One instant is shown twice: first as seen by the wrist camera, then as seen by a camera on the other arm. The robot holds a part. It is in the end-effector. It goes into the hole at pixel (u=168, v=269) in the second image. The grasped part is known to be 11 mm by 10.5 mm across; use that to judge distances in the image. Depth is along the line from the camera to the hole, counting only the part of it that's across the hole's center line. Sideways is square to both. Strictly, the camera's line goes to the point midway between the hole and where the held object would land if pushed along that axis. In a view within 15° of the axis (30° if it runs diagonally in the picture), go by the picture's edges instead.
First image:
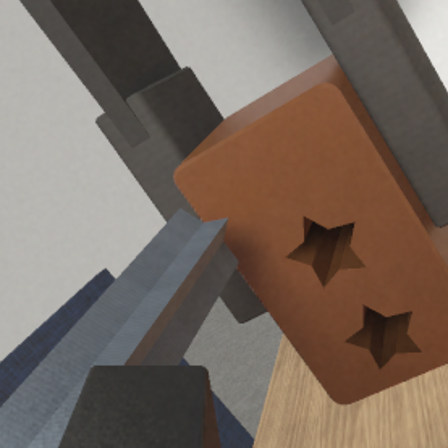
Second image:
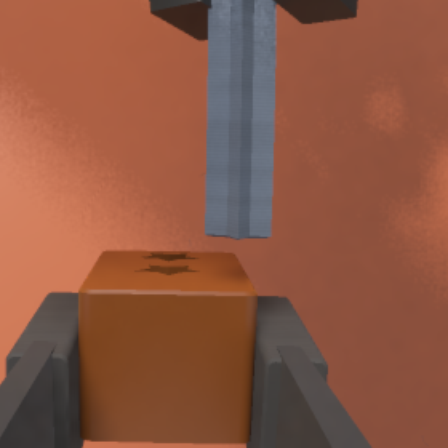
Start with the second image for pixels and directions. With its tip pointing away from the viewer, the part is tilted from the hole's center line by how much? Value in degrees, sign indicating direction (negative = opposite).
1
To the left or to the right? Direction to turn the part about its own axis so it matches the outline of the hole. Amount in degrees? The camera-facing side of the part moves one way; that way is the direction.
4° right
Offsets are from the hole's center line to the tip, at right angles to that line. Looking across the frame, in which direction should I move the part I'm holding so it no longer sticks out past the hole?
To the left.
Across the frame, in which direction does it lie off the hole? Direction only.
right
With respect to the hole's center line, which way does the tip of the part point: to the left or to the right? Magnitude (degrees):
0°
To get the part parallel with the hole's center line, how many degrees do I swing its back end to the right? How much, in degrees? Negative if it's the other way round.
0
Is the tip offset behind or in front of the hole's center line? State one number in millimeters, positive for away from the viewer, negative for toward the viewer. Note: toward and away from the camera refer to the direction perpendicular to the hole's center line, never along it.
-11.9
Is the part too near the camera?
Yes
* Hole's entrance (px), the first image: (326, 250)
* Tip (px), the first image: (202, 242)
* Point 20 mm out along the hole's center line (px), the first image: (303, 325)
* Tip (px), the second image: (237, 235)
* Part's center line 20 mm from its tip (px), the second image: (240, 117)
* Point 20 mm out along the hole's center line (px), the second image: (170, 161)
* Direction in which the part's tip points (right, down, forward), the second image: [-0.01, 0.96, 0.29]
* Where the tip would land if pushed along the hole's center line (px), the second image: (236, 282)
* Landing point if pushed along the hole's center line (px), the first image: (219, 218)
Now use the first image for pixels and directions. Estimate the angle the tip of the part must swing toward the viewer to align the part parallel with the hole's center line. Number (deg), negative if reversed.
1
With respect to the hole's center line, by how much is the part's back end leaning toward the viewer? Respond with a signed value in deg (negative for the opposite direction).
1
